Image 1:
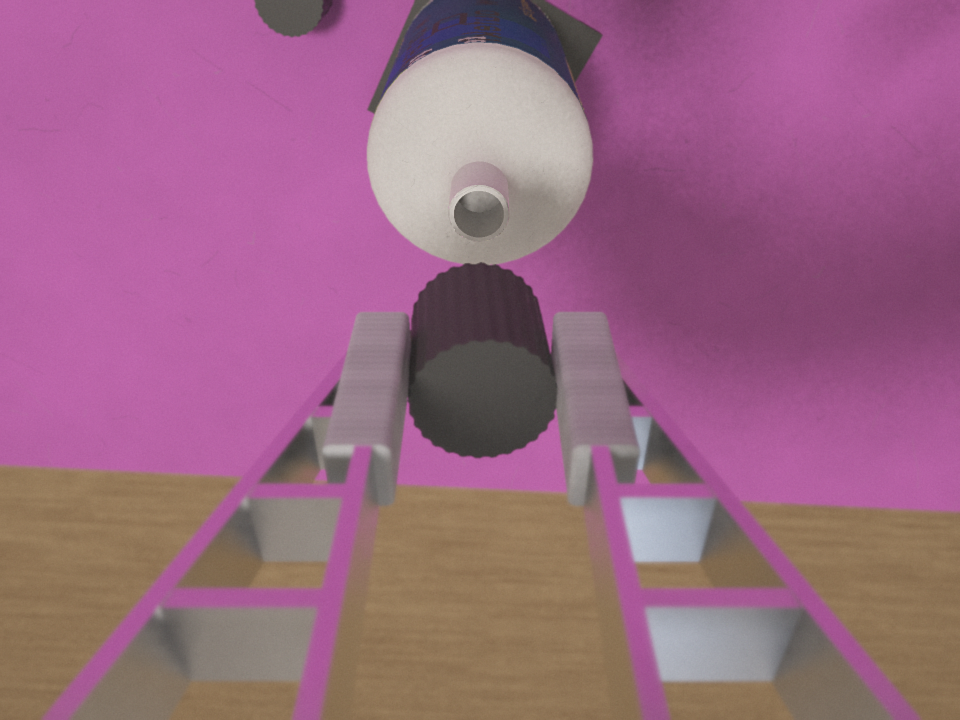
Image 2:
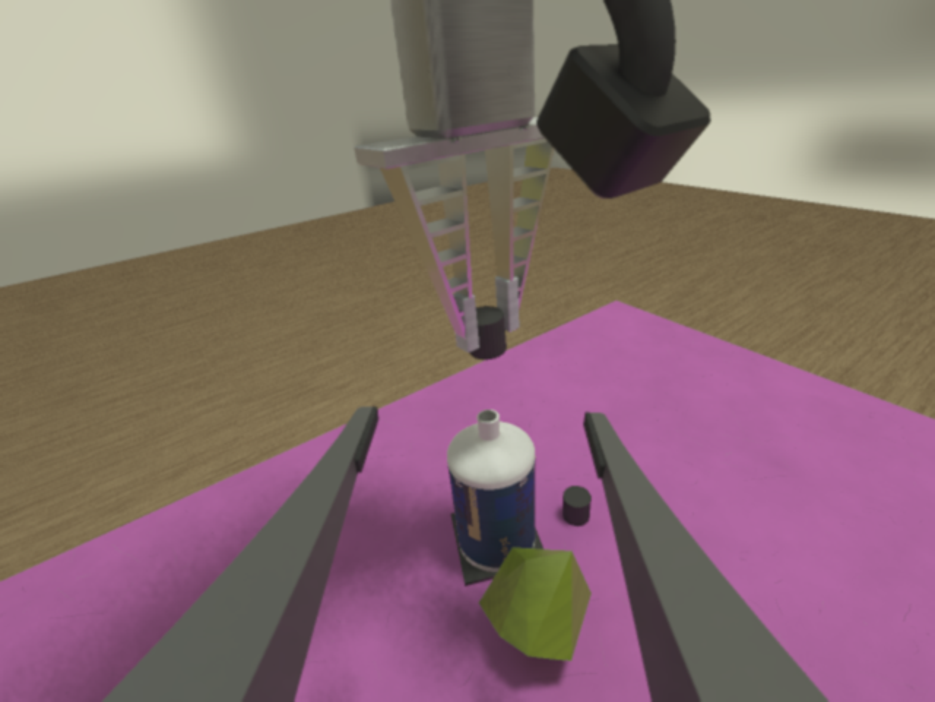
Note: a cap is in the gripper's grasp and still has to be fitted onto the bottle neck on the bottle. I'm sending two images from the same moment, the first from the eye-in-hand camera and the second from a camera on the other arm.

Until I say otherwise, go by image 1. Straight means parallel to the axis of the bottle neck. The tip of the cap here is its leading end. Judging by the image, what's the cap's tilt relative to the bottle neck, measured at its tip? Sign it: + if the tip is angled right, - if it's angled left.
-3°
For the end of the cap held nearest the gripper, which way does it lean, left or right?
right
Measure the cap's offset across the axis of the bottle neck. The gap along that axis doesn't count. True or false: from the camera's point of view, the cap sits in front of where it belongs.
True
